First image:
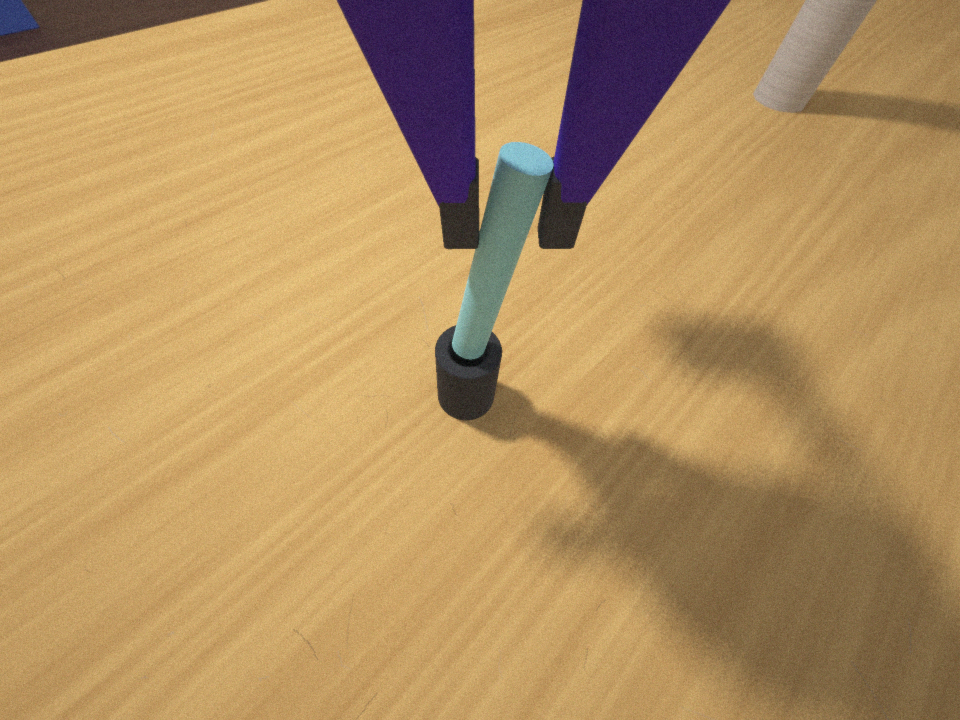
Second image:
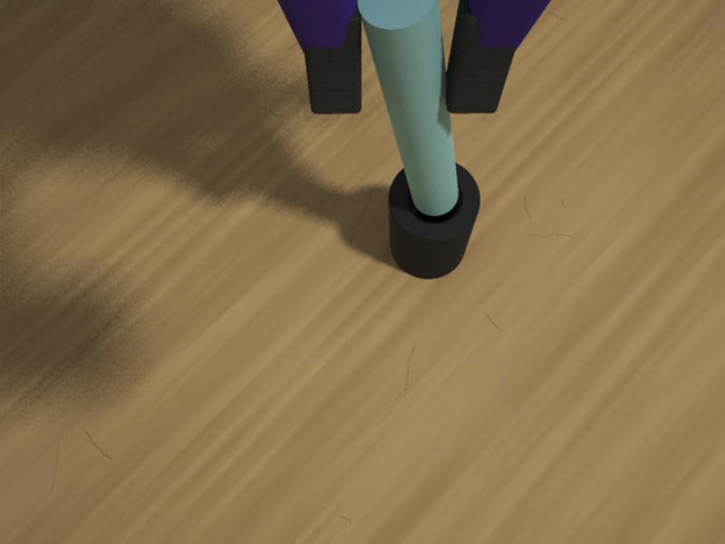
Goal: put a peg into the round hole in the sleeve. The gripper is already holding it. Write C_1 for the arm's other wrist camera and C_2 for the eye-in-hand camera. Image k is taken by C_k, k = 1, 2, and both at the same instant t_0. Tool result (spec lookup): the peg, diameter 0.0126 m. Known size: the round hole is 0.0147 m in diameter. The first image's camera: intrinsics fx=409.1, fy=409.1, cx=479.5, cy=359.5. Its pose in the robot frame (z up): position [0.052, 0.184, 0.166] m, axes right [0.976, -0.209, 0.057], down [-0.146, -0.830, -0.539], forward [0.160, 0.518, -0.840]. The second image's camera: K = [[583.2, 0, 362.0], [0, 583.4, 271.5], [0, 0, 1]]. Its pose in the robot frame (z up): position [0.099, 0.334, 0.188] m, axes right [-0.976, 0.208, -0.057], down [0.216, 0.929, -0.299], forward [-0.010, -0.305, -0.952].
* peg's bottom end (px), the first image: (468, 345)
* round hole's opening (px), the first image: (468, 349)
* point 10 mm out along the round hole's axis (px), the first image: (469, 333)
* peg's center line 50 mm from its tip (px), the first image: (500, 243)
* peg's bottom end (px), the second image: (435, 194)
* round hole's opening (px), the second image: (434, 197)
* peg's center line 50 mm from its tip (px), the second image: (415, 89)
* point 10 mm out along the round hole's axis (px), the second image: (436, 181)
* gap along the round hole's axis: 3 mm
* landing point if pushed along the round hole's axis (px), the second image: (434, 198)
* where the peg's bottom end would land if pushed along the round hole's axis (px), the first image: (468, 348)

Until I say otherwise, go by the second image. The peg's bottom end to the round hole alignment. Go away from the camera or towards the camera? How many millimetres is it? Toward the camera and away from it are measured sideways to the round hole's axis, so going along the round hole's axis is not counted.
0 mm

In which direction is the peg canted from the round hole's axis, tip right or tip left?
right

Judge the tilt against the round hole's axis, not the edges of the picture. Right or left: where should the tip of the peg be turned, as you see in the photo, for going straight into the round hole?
left

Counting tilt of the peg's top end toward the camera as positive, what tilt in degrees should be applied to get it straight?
-2°

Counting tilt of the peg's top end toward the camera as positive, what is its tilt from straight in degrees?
2°
